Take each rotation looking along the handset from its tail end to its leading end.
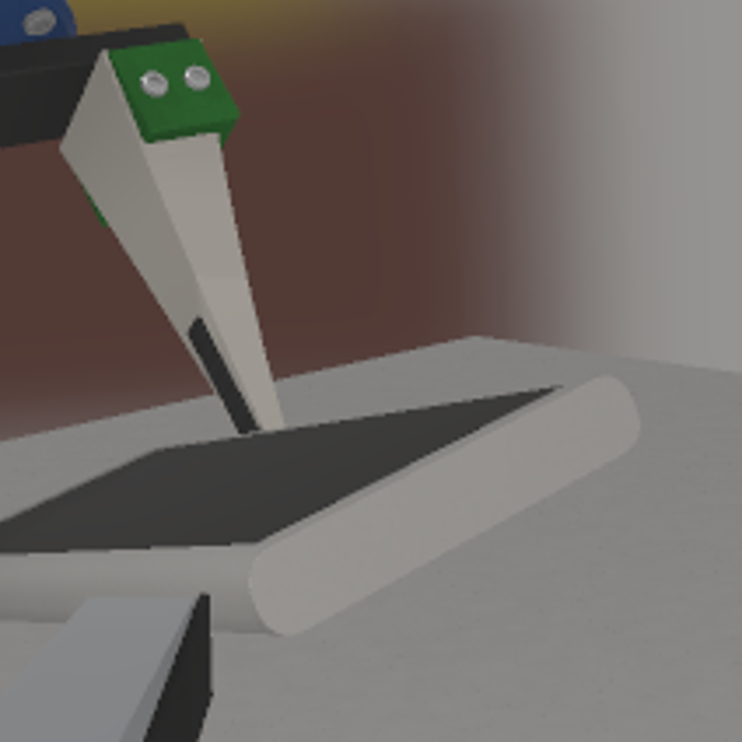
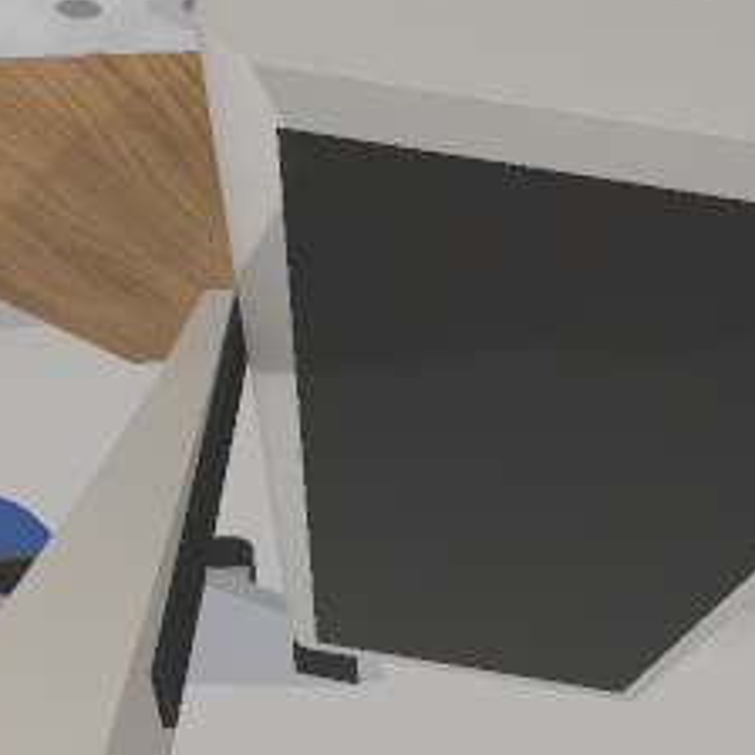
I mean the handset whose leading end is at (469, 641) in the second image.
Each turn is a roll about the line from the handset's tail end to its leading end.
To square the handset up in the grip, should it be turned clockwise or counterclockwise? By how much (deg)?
Counterclockwise, 8.1°
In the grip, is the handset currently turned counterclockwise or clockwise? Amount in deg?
Clockwise, 8.1°
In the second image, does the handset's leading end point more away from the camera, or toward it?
Away
